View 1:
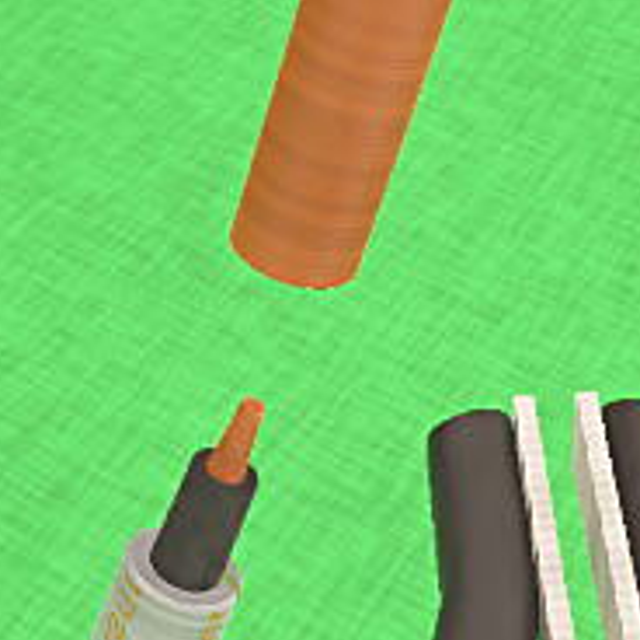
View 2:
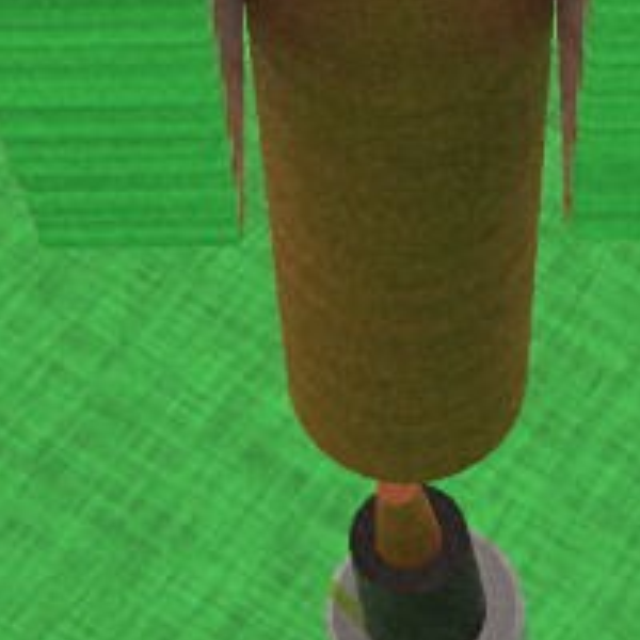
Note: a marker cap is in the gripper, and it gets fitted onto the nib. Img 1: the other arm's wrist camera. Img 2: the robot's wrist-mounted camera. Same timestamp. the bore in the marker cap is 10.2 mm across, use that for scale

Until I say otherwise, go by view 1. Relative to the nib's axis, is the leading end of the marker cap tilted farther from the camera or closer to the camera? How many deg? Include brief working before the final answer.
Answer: If it were straight, the marker cap would be seen about 63° from end-on
It's seen about 62° from end-on
Its back end leans 63 - 62 = 1° closer to the camera, so its leading end points farther from the camera
Answer: farther, 1°
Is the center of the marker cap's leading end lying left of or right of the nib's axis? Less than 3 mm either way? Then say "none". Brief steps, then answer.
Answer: Leading end at (293, 253), nib at (253, 404)
Gap along the axis ≈ 18.4 mm
Pushed straight on, it lands at (235, 395)
Its miss has a component of 20.3 px left
Scale that way ≈ 9.32 px/mm
Offset = 20.3 / 9.32 = 2.2 mm
Answer: none
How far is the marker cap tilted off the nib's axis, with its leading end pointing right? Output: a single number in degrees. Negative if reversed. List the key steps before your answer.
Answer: Leading end at (293, 253)
20 mm back along its center line: (350, 78)
If it were straight, that would be at (363, 82)
The difference has a component of 13.9 px left
At about 10.38 px/mm, that's 13.9 / 10.38 = 1.3 mm
Its back end leans asin(1.3 / 20) = 4° that way, so its leading end points right
Answer: 4
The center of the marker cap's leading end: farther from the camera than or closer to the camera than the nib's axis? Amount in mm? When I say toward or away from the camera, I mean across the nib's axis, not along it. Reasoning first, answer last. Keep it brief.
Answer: View 1: leading end at (293, 253), nib at (253, 404)
View 2: leading end at (407, 374), nib at (397, 485)
Let g be the gap along the axis, d the offset away from view 1's camera, and s the offset to the right in view 1
s ≈ -2.2 mm
In view 1 it looks 15.7 mm out along the axis: 0.84 g + 0.54 d = 15.7
In view 2 it looks 6.0 mm out along the axis: 0.38 g - 0.85 d + 0.36 s = 6.0
Solving: g = 18.5 mm, d = 0.3 mm
Answer: farther, 0.3 mm
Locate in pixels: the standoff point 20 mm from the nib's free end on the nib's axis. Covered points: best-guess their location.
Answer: (317, 250)
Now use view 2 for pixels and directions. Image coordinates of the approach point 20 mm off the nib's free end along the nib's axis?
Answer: (368, 351)
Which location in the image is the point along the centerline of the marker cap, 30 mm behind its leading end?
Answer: (402, 106)
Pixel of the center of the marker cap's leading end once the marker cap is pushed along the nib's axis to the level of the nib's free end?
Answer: (430, 494)
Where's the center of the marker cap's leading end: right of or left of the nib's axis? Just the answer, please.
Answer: right
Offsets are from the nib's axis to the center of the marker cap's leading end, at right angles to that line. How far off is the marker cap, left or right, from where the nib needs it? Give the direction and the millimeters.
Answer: 1.9 mm right
